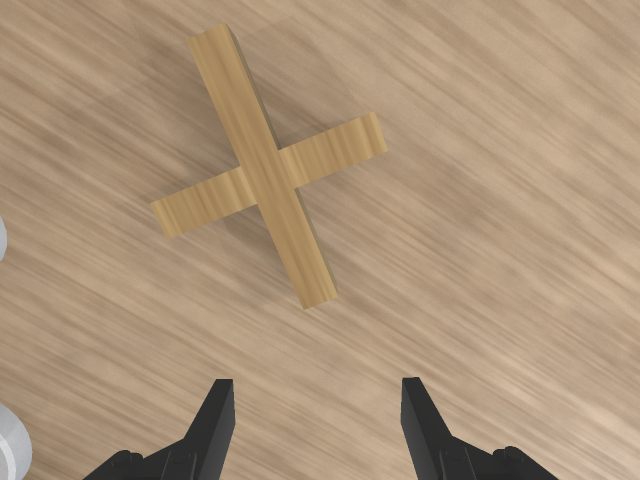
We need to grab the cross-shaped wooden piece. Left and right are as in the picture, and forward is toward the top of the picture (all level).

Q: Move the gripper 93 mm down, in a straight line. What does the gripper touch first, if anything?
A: Nothing

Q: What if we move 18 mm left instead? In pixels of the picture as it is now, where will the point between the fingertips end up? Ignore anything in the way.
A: (268, 401)

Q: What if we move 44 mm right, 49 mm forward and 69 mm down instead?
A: (406, 229)
